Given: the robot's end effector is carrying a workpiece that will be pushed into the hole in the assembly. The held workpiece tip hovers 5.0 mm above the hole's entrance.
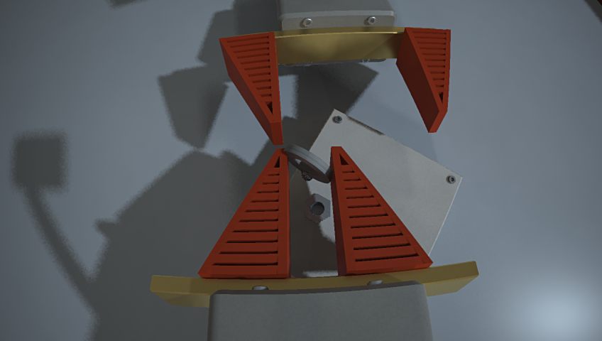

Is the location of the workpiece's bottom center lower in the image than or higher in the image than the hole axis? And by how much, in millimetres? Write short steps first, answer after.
Bottom at [307, 175], hole at [317, 208]
Gap along the axis ≈ 5.0 mm
Pushed straight in, it lands at [307, 178]
Its miss has a component of 30.2 px up in the image
Scale that way ≈ 2.0 px/mm
Offset = 30.2 / 2.0 = 15.1 mm
Answer: 15.1 mm higher
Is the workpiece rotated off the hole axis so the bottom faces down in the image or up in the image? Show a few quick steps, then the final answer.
Bottom at [307, 175]
30 mm back along its center line: [308, 157]
If it were straight, that would be at [304, 153]
The difference has a component of 4.5 px down in the image
At about 2.42 px/mm, that's 4.5 / 2.42 = 1.9 mm
Its upper end leans asin(1.9 / 30) = 4° that way, so its bottom points up in the image
Answer: Up
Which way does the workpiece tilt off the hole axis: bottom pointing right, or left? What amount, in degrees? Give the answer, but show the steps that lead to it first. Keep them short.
Bottom at [307, 175]
30 mm back along its center line: [308, 157]
If it were straight, that would be at [304, 153]
The difference has a component of 4.0 px right
At about 2.58 px/mm, that's 4.0 / 2.58 = 1.6 mm
Its upper end leans asin(1.6 / 30) = 3° that way, so its bottom points left
Answer: 3 degrees left
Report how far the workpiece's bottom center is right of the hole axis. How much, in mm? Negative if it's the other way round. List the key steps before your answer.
Bottom at [307, 175], hole at [317, 208]
Gap along the axis ≈ 5.0 mm
Pushed straight in, it lands at [307, 178]
Its miss has a component of 9.0 px left
Scale that way ≈ 2.05 px/mm
Offset = 9.0 / 2.05 = 4.4 mm
Answer: -4.4
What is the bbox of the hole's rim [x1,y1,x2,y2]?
[310, 201, 324, 215]
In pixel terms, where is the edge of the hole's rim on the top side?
[317, 201]
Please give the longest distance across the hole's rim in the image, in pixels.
14
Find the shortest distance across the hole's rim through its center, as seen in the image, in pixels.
13
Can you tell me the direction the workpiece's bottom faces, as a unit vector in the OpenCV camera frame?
[0.01, 0.24, 0.97]
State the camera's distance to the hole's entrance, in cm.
15.2 cm
